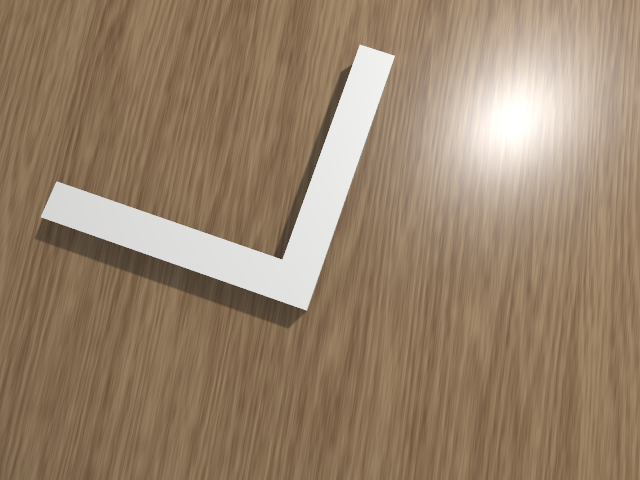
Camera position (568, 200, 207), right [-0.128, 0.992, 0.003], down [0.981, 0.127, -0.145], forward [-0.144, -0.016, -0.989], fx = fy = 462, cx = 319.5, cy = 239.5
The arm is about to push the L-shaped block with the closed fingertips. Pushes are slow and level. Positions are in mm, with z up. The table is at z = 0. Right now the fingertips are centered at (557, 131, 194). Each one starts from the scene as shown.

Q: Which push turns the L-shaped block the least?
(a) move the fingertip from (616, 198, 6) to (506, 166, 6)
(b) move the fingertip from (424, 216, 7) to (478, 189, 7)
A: (b)

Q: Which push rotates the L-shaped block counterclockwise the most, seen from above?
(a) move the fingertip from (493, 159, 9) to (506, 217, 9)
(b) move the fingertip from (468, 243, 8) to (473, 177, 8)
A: (b)

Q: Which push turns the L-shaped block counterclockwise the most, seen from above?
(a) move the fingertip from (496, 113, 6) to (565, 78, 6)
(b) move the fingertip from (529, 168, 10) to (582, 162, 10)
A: (a)
